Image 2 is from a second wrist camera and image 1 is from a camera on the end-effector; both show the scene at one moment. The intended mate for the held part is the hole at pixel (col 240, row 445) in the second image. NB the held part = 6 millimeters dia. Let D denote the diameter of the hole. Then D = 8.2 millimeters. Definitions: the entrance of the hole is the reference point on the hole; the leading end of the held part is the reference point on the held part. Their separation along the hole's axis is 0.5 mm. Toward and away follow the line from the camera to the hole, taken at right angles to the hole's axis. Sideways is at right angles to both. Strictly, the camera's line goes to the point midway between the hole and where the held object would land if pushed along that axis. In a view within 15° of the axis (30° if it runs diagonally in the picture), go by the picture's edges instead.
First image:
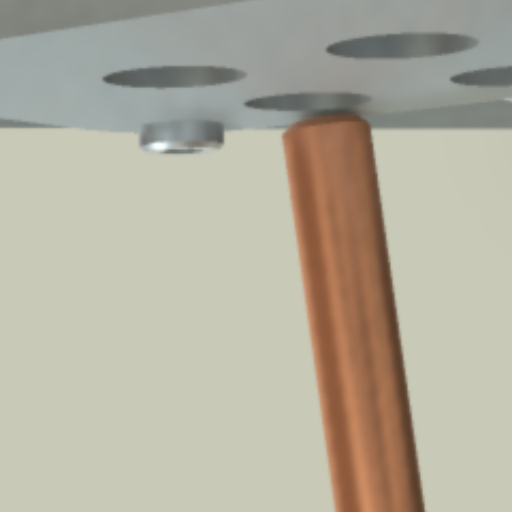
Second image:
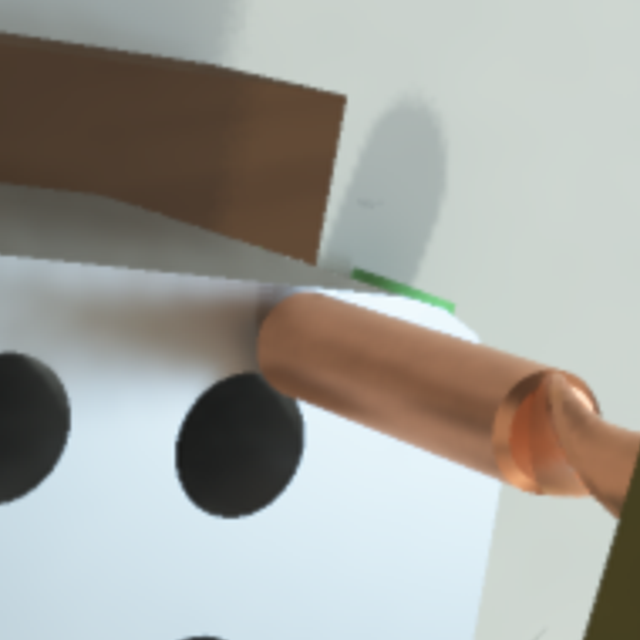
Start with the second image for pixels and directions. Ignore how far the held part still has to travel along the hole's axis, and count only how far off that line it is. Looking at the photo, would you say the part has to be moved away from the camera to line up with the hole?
No
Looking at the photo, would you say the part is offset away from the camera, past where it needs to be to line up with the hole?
Yes
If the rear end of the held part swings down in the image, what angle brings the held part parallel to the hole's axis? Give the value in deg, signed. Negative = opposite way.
0
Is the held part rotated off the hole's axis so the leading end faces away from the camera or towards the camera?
Away
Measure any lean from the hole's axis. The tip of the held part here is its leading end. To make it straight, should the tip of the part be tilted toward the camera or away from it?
The tip should be tilted 5° toward the camera.
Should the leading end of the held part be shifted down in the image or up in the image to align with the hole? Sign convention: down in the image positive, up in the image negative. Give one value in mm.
6
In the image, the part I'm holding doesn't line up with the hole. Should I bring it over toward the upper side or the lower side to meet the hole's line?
lower
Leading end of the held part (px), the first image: [324, 121]
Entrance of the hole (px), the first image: [308, 101]
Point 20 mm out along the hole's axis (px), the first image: [323, 415]
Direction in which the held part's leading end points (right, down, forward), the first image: [-0.14, -0.99, 0.01]
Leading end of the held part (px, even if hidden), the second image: [301, 343]
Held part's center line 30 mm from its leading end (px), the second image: [548, 431]
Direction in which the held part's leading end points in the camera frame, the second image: [-0.52, 0.05, 0.85]
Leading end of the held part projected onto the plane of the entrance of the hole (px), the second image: [297, 341]
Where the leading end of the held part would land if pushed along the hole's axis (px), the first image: [324, 114]
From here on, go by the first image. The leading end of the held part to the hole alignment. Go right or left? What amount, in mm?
Left, 1 mm
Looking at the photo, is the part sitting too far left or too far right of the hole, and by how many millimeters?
Too far right, 1 mm
